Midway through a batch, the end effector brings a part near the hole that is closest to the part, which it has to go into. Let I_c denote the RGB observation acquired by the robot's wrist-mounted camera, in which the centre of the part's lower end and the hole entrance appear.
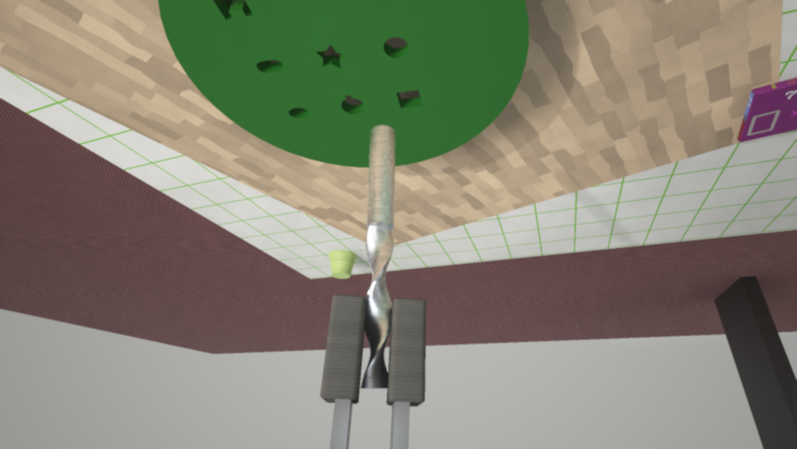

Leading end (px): [382, 130]
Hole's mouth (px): [396, 47]
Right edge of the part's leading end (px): [392, 131]
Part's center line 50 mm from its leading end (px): [379, 263]
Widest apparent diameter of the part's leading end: 20 px
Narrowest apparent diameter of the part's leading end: 12 px
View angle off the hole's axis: 40 degrees
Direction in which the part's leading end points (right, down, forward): [0.00, -0.92, 0.40]
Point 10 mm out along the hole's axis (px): [395, 65]
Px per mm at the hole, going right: 2.4
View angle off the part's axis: 54 degrees
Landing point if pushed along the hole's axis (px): [388, 46]
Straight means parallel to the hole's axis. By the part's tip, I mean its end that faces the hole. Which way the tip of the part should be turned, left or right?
It should be turned to the right.
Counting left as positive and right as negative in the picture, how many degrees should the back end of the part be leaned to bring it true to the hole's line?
2°
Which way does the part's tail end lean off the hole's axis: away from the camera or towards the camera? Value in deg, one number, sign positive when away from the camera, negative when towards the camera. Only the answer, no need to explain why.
+3
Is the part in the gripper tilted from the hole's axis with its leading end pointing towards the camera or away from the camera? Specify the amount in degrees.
Towards, 3 degrees
